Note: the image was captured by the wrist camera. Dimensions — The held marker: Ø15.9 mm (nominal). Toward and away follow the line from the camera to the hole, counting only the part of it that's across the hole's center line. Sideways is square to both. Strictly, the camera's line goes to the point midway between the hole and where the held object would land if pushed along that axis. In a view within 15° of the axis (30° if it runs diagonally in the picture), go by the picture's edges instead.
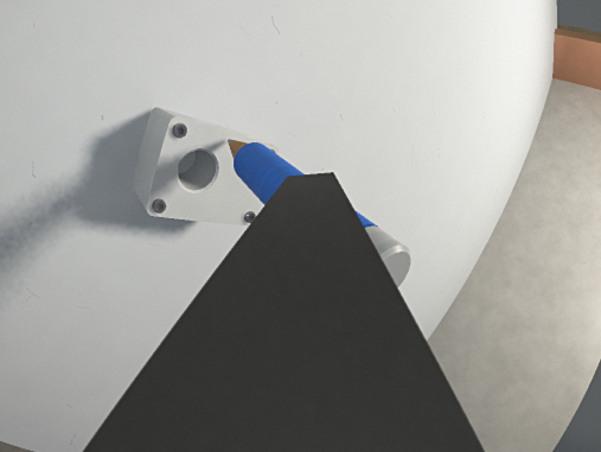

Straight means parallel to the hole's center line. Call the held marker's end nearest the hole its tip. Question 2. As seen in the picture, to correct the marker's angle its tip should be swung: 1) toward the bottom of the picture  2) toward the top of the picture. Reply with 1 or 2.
1

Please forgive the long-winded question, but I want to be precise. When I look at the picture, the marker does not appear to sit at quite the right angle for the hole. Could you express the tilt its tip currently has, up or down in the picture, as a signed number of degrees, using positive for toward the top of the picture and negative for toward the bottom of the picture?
+7.8°

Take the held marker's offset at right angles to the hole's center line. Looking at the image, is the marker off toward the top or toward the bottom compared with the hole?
It's off toward the top of the image.

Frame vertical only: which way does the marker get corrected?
Toward the bottom

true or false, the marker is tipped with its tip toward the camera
false

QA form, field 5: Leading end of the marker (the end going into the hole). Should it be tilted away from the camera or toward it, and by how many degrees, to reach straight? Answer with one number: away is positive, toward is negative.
-6.4°

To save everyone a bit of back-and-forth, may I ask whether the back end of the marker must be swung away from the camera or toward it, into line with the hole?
Away

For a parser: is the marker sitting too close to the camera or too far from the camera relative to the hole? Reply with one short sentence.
It is too far from the camera.

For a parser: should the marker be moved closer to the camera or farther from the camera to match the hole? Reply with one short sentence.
It should be moved closer to the camera.
